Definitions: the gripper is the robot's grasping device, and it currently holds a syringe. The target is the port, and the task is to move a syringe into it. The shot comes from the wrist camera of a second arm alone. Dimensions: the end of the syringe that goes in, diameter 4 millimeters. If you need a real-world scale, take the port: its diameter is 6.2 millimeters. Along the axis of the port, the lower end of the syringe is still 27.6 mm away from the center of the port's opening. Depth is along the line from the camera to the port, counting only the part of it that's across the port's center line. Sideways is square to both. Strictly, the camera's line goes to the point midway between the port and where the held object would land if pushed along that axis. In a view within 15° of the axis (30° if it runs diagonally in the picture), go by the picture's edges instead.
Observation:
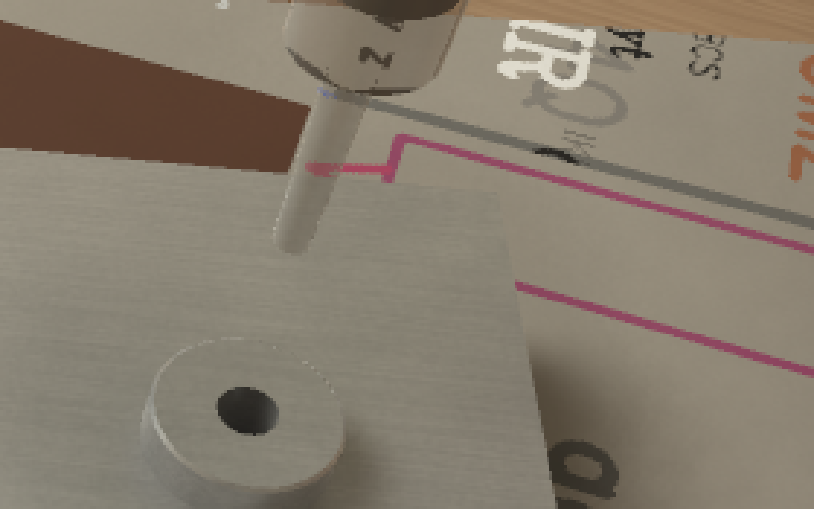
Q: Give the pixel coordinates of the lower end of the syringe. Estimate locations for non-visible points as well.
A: [290, 241]
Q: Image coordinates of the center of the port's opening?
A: [248, 410]
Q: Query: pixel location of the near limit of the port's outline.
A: [240, 433]
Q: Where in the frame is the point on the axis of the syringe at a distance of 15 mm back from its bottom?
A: [337, 112]
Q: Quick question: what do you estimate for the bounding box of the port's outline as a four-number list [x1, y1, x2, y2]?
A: [217, 386, 279, 435]
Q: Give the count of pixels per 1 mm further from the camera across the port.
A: 7.6
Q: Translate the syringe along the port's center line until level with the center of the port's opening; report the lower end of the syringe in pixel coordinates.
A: [224, 427]
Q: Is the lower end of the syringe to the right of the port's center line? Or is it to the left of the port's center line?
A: left
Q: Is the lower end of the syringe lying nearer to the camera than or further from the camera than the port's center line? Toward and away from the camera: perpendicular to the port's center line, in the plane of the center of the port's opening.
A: nearer
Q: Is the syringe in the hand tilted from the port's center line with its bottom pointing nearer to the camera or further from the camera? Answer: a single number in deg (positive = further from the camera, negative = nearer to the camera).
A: -2
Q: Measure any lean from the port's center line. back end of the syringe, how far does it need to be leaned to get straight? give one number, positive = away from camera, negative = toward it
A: -2°
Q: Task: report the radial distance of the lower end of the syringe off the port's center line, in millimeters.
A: 3
